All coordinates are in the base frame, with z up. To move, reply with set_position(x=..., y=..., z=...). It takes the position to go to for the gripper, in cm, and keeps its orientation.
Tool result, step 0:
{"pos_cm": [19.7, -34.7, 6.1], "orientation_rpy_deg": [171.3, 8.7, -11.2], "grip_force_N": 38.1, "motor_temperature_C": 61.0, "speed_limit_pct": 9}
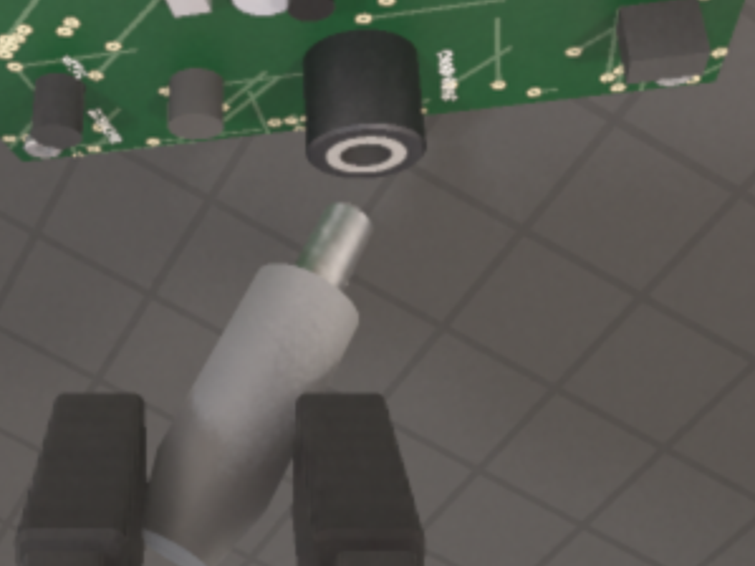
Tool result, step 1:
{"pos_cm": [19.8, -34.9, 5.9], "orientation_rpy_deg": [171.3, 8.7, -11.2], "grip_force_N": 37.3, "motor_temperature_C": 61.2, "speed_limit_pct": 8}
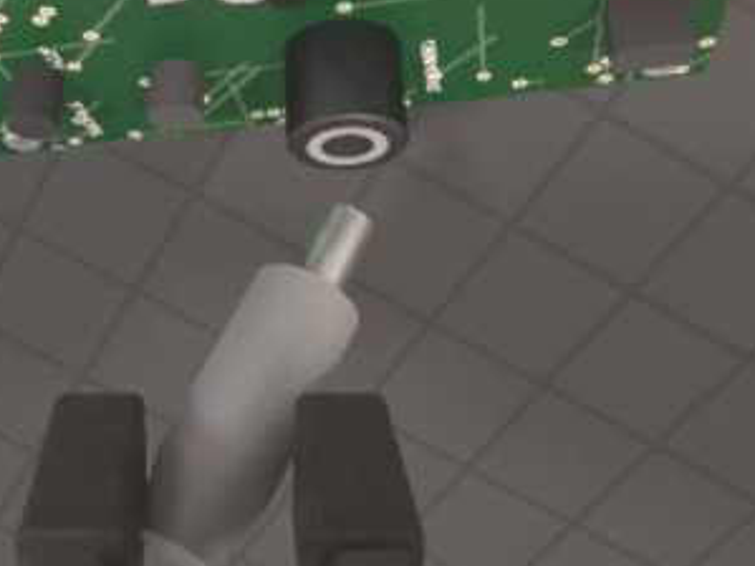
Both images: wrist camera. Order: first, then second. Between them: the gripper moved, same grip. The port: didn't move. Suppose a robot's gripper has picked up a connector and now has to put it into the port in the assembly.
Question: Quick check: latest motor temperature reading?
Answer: 61.2 C
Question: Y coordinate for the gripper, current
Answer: -34.9
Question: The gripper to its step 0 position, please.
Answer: set_position(x=19.7, y=-34.7, z=6.1)
